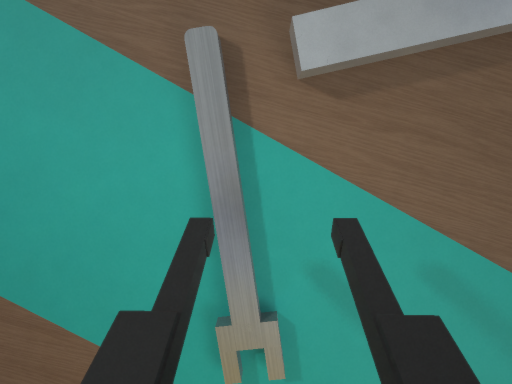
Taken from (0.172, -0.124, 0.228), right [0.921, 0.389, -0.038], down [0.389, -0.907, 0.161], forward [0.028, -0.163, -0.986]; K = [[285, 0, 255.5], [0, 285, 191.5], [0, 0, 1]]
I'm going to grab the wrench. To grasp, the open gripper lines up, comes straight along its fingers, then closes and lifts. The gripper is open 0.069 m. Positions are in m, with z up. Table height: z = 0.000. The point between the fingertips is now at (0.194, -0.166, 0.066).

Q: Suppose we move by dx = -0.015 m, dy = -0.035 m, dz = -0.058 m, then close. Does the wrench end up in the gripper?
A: Yes

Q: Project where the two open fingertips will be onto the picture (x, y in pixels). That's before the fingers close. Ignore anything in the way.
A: (194, 237) and (279, 237)
